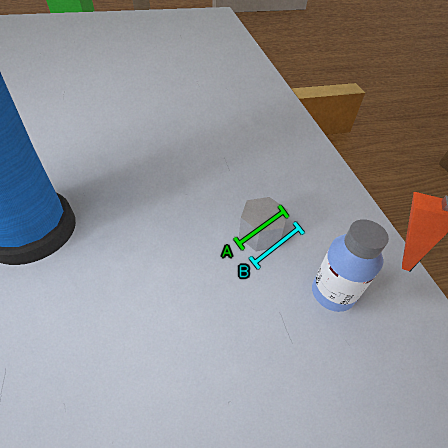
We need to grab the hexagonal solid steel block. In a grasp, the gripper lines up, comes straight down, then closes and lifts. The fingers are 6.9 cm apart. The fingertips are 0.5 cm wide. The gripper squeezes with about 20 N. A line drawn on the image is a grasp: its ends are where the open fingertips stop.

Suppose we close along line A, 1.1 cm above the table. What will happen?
It's held firmly, and lifts cleanly.
